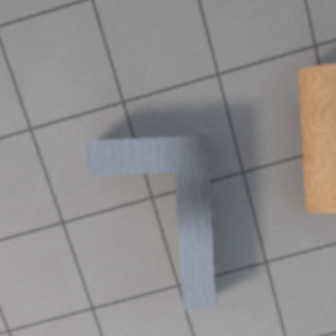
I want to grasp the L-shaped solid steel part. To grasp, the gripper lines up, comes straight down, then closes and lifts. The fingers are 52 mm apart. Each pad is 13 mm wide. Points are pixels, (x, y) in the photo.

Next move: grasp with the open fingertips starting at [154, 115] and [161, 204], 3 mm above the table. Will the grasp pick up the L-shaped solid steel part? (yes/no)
yes
